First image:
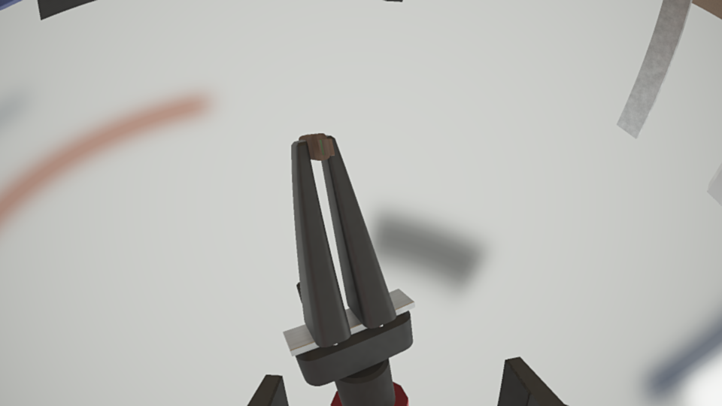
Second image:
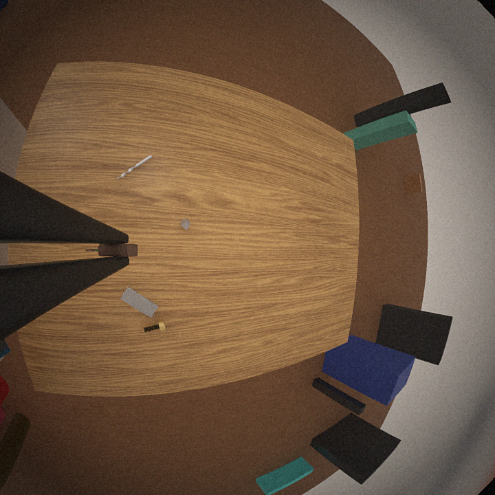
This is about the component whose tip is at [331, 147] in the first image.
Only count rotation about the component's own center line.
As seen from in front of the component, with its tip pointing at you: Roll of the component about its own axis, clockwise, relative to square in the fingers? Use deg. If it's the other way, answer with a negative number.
-1
